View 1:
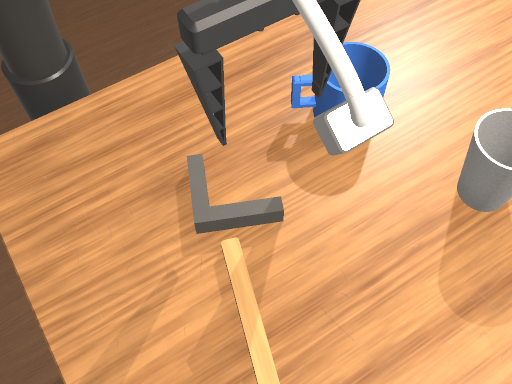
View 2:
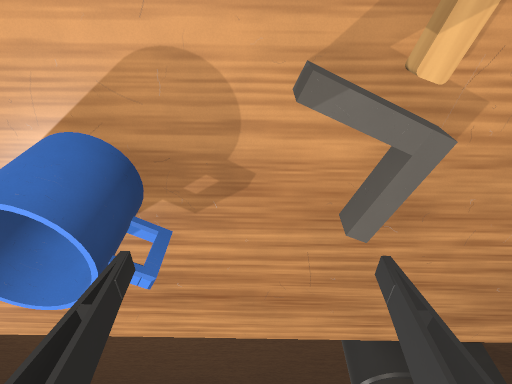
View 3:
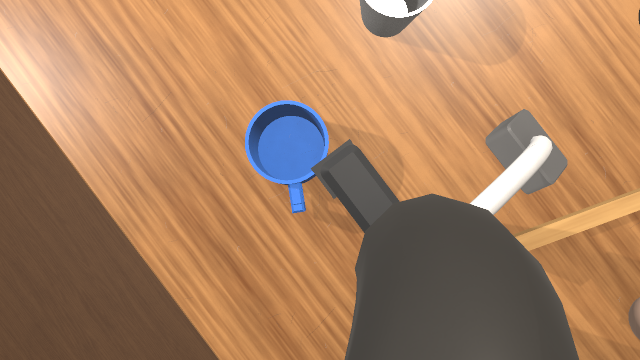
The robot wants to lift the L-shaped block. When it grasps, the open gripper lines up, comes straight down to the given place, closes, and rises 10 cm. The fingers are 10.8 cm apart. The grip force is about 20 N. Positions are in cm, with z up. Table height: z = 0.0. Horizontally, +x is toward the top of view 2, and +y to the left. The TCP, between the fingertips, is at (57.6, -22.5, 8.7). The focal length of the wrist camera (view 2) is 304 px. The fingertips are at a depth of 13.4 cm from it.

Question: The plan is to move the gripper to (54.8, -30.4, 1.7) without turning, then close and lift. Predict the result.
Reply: It's held firmly, and lifts cleanly.

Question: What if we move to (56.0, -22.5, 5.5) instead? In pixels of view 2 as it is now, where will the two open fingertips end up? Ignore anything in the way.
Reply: (159, 237) and (352, 241)

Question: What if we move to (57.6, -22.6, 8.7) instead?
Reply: (134, 260) and (378, 265)
